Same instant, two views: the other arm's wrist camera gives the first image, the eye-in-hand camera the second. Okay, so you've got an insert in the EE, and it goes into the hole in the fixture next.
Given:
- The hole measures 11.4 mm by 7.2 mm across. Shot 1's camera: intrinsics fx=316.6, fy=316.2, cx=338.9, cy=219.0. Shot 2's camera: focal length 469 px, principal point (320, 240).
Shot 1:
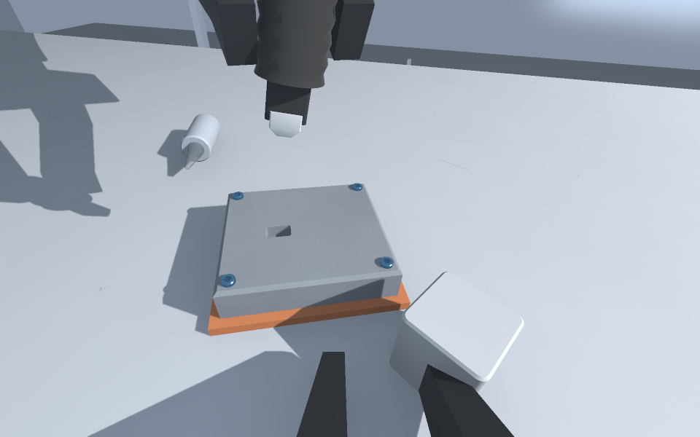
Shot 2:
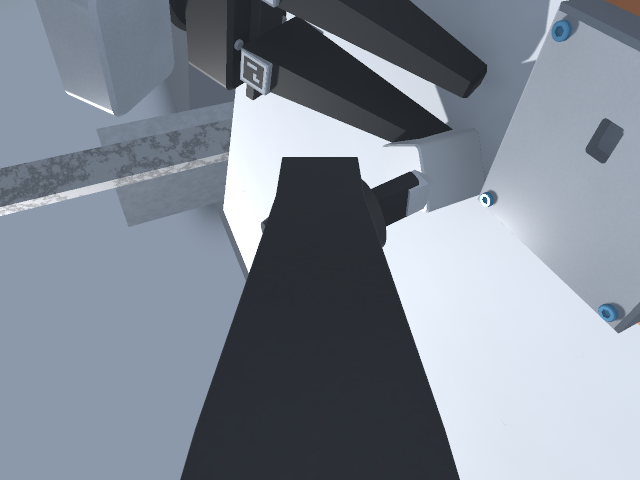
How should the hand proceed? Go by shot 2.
Tilt the insert's back end 7° toward the top of the picture and 8° toward the viewer, pivoting on its leading end. Roll it 2° anticlockwise, as seen from its back end. Move the insert 3.3 mm toward the bottom of the picture and 10.9 mm toward the viewer. Then guide it straight in.
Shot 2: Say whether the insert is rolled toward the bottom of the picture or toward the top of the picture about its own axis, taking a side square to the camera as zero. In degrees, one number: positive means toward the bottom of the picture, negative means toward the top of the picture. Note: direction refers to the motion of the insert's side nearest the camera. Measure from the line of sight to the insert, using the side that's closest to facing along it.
-35
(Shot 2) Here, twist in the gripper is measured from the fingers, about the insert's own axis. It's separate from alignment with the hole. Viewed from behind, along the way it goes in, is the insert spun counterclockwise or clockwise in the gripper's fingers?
clockwise
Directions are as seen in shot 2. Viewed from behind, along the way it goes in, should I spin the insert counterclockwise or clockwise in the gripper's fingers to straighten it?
counterclockwise
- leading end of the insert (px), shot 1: (283, 135)
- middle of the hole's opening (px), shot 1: (278, 231)
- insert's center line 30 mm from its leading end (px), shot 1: (294, 33)
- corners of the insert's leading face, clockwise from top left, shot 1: (276, 132), (291, 134), (291, 137), (276, 135)
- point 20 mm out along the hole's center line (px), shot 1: (273, 195)
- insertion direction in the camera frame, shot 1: [-0.03, 0.77, 0.64]
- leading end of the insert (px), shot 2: (429, 184)
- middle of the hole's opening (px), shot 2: (604, 141)
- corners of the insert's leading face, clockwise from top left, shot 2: (427, 174), (433, 181), (431, 195), (424, 188)
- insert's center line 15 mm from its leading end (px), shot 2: (379, 208)
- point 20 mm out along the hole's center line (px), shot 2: (552, 158)
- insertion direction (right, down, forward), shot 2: [0.89, -0.30, 0.36]
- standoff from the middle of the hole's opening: 51.1 mm
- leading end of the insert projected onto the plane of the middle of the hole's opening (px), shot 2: (567, 141)
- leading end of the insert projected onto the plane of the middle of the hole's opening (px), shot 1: (293, 244)
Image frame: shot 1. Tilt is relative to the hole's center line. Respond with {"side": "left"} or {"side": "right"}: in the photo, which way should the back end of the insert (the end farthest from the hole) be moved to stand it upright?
{"side": "left"}
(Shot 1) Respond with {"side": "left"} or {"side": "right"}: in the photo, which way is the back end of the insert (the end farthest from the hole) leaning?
{"side": "right"}
